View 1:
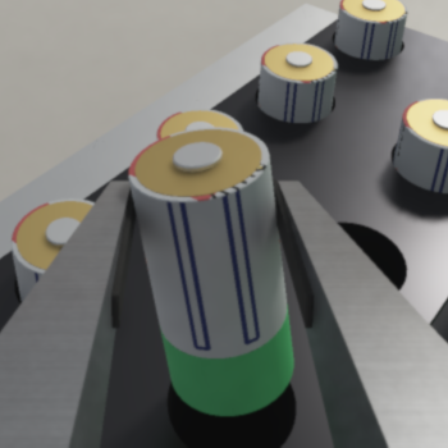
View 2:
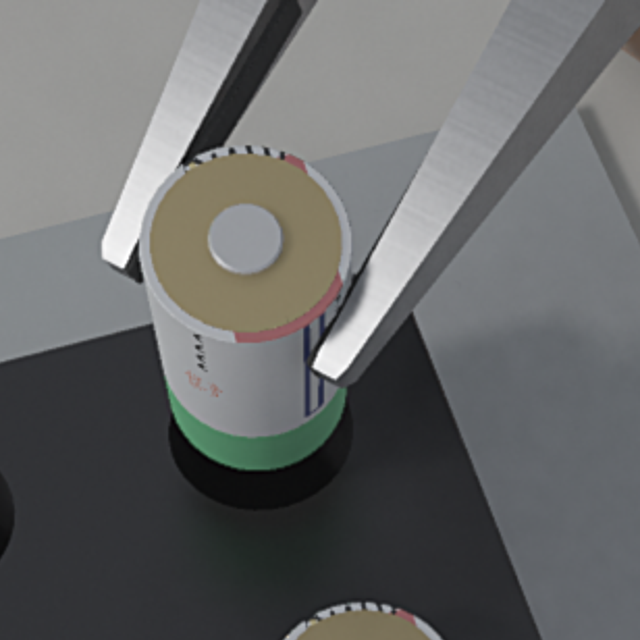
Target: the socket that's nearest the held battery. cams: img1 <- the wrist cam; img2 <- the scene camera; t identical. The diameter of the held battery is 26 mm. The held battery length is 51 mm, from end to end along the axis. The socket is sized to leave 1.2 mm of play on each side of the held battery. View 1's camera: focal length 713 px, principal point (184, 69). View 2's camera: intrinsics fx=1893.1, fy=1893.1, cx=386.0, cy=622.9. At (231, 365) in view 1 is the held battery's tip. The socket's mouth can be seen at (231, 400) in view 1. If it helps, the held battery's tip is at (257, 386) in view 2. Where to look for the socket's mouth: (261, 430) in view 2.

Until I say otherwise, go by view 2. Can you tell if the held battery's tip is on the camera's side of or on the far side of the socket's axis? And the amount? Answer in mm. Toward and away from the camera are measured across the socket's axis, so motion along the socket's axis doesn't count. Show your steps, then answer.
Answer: View 2: lower end at (257, 386), socket at (261, 430)
View 1: lower end at (231, 365), socket at (231, 400)
Let g be the gap along the axis, d the offset away from view 2's camera, and s the offset to the right in view 2
s ≈ 0.2 mm
In view 2 it looks 6.4 mm out along the axis: 0.54 g + 0.84 d = 6.4
In view 1 it looks 6.8 mm out along the axis: 0.53 g - 0.6 d - 0.6 s = 6.8
Solving: g = 12.5 mm, d = -0.4 mm
=> Camera's side, 0.4 mm

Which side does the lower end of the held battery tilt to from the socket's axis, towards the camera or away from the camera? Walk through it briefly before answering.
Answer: If it were straight, the held battery would be seen about 34° from end-on
It's seen about 20° from end-on
Its rear end leans 34 - 20 = 14° towards the camera, so its lower end points away from the camera
=> Away

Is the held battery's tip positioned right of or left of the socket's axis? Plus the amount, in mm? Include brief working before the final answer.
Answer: Lower end at (257, 386), socket at (261, 430)
Gap along the axis ≈ 12.5 mm
Pushed straight in, it lands at (262, 432)
Its miss has a component of 1.5 px right
Scale that way ≈ 6.55 px/mm
Offset = 1.5 / 6.55 = 0.2 mm
=> Right, 0.2 mm

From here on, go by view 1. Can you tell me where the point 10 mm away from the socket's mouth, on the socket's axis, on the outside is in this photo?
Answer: (233, 373)

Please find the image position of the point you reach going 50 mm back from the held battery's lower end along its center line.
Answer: (197, 160)

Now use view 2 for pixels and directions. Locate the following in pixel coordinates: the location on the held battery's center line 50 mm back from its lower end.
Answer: (246, 241)

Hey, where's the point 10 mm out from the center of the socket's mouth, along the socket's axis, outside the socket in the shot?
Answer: (257, 394)

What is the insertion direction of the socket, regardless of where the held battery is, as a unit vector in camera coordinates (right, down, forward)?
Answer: [0.00, 0.44, 0.90]

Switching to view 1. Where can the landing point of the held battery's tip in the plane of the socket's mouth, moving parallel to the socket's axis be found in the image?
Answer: (229, 400)

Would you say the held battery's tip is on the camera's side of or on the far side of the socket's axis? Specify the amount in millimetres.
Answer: Far side, 0.1 mm
